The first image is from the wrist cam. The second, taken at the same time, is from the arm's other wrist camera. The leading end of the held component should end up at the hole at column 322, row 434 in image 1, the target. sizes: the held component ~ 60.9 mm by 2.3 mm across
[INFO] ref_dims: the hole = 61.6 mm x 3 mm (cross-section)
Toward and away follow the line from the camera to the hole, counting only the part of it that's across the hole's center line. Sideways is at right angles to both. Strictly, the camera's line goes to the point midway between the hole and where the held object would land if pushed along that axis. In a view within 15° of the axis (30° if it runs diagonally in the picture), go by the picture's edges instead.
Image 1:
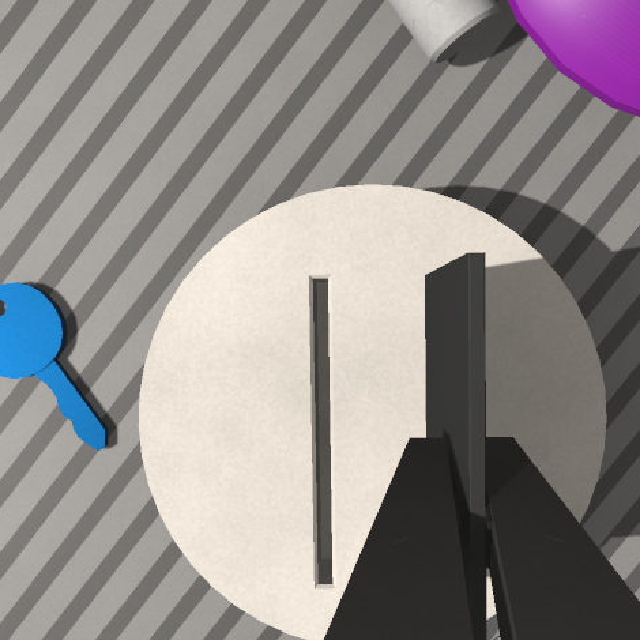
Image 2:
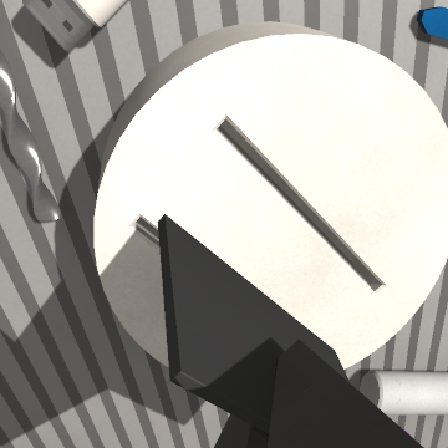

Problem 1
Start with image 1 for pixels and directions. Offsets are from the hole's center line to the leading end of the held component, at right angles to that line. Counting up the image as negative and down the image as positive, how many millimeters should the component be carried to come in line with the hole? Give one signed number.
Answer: +1 mm
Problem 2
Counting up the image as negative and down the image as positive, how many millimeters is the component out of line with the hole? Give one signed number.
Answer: -1 mm
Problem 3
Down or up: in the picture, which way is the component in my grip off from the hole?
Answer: up
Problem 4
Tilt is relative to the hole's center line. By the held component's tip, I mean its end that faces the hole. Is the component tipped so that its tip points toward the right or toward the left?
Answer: Its tip points toward the left.
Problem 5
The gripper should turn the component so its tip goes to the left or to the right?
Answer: So the tip goes to the right.
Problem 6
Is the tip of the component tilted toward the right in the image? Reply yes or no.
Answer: no
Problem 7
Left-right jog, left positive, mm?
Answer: 21 mm
